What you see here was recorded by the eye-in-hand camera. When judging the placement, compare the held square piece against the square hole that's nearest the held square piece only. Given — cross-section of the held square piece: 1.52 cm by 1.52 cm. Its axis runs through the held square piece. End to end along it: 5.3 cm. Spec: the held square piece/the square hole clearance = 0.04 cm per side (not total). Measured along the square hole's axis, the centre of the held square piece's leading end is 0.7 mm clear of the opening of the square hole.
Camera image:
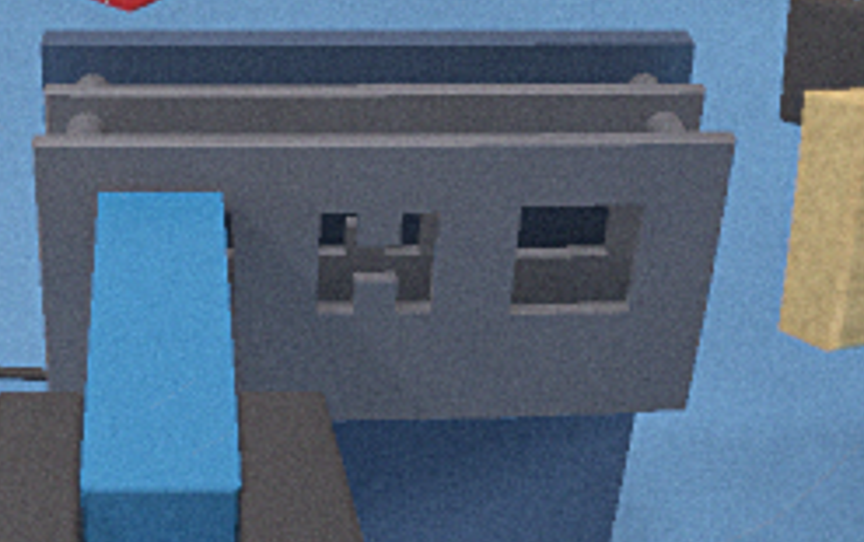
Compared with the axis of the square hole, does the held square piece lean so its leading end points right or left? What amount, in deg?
2.1 degrees left
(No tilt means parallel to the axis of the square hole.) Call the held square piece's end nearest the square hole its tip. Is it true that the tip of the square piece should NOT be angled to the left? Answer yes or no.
yes
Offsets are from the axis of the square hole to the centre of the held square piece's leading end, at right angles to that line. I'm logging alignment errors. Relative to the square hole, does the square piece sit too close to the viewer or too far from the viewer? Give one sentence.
It sits too close to the viewer.
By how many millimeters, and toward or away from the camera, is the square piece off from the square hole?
4 mm toward the camera.
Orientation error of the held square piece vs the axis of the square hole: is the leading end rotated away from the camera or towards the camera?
Towards
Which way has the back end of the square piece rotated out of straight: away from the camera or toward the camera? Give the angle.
Away from the camera, 2.3°
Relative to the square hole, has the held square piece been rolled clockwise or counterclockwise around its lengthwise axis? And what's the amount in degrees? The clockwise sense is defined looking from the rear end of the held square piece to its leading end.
0.9 degrees clockwise
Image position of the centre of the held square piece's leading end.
(160, 241)
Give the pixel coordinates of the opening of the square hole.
(171, 264)
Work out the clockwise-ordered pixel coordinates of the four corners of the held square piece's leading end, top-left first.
(98, 190), (222, 190), (219, 289), (101, 289)
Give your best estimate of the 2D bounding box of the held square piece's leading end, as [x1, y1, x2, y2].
[98, 190, 222, 289]
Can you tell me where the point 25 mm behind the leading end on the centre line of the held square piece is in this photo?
(160, 365)
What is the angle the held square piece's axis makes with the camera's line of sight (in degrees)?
34.1
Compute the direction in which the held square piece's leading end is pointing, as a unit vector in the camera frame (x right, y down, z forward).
[0.00, -0.44, 0.90]
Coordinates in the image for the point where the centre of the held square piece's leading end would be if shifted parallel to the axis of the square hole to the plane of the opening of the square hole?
(160, 238)
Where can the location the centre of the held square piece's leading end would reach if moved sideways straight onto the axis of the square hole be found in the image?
(171, 267)
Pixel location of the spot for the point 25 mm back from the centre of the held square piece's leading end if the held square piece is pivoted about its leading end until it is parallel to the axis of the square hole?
(152, 357)
